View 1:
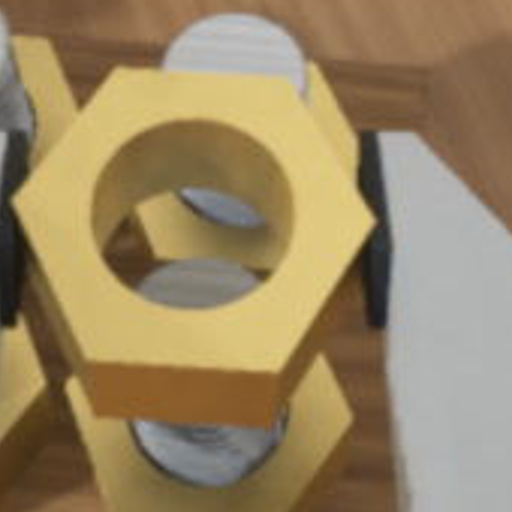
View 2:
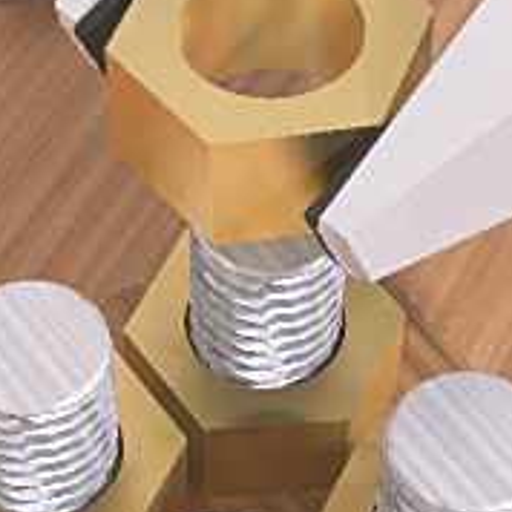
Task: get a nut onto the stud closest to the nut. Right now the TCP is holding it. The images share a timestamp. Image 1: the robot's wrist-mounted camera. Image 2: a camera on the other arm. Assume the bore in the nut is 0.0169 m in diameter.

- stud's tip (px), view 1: (199, 333)
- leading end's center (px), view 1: (192, 277)
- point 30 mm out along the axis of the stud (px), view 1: (181, 189)
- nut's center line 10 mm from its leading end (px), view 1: (192, 229)
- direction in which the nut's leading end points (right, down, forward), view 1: [0.00, 0.62, 0.79]
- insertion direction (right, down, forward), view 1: [0.05, 0.62, 0.78]
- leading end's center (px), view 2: (271, 133)
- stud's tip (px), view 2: (270, 212)
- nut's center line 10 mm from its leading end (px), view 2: (271, 57)
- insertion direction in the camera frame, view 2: [-0.02, 0.59, 0.81]
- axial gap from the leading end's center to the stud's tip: 12 mm
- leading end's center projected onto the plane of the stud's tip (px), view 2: (267, 213)
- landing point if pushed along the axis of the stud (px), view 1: (199, 330)
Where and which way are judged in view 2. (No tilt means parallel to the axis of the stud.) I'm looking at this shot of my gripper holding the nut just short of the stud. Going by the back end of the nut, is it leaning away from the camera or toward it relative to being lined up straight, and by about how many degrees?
Away from the camera, 2°
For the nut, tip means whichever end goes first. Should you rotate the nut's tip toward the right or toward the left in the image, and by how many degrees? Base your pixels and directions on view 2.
Toward the left, 2°
